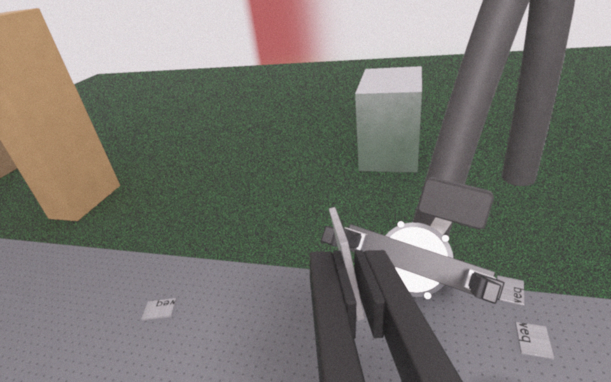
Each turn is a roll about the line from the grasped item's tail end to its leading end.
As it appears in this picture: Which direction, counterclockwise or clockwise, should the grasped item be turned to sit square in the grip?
clockwise

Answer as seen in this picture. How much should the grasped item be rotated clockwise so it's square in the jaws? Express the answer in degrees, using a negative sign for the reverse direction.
13

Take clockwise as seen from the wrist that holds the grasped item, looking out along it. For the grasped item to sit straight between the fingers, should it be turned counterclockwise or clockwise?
clockwise

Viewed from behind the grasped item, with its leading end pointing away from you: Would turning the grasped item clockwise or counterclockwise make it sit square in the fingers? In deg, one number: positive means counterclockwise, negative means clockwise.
-13
